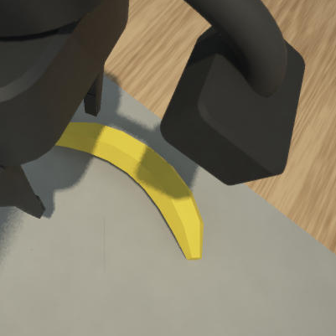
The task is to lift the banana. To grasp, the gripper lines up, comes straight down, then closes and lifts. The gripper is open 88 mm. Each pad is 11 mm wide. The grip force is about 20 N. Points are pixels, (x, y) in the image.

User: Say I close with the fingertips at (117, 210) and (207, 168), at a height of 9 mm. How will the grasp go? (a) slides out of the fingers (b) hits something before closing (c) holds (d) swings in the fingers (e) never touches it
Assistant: c
